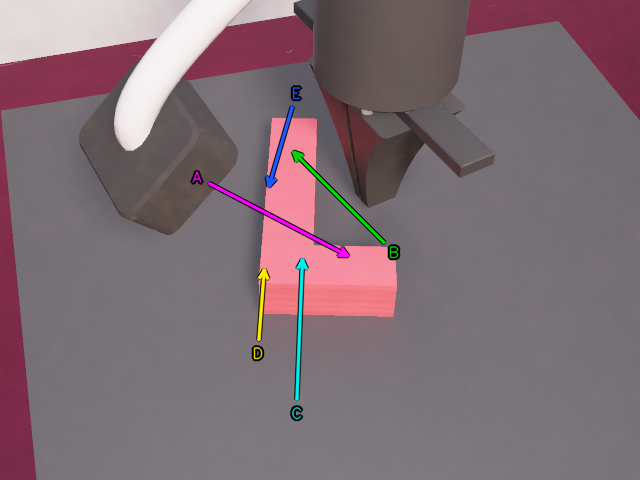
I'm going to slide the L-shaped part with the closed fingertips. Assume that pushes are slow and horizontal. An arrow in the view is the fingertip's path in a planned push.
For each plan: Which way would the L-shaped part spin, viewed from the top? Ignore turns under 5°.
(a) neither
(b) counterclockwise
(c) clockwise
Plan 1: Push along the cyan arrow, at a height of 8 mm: a
